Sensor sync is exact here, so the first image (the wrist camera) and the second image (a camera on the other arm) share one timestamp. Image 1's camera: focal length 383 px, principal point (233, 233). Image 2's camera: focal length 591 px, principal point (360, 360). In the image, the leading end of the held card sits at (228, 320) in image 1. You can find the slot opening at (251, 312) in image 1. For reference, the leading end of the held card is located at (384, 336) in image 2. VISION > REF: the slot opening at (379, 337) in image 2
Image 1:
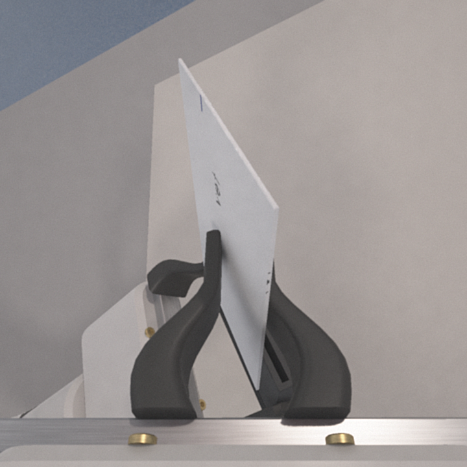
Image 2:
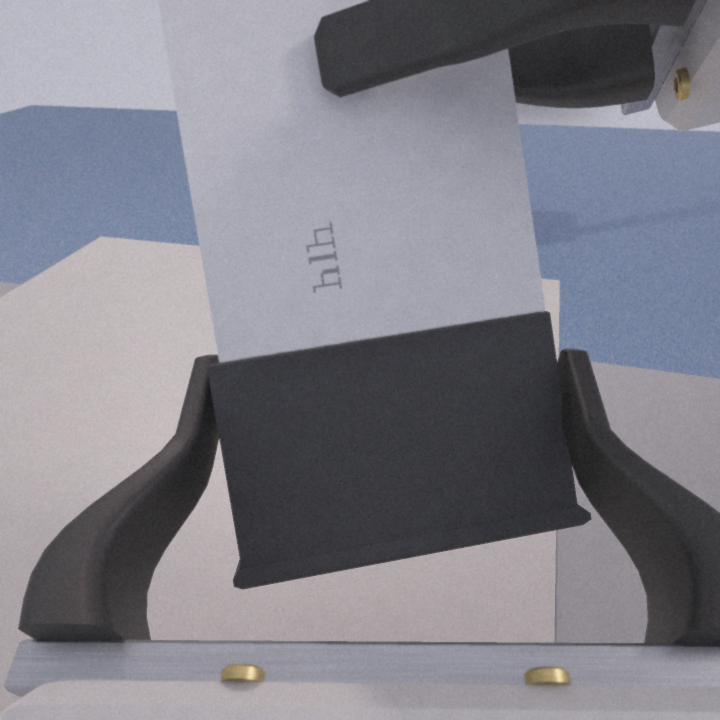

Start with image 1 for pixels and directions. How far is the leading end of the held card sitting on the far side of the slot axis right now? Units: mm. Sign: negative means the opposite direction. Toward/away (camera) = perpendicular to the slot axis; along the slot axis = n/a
-3.5
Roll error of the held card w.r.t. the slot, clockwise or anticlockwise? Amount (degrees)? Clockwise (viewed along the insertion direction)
1° clockwise
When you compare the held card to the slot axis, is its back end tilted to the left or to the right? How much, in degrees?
0°
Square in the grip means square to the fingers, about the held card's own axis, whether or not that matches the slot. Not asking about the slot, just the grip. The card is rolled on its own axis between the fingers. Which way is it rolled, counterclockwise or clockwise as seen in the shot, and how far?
Counterclockwise, 22°
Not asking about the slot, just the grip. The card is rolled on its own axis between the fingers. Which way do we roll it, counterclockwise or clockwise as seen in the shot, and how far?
Clockwise, 22°
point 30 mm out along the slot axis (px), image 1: (253, 266)
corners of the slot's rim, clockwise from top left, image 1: (221, 258), (226, 256), (289, 379), (282, 383)
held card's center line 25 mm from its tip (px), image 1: (226, 283)
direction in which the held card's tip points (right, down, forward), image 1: [0.01, 0.64, 0.77]
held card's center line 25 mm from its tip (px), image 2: (360, 183)
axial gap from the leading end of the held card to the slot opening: 0.1 mm
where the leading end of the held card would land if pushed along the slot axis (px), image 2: (384, 337)
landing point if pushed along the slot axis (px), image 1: (228, 320)
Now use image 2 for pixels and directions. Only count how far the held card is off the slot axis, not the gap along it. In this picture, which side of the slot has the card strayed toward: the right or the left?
It has strayed toward the right.
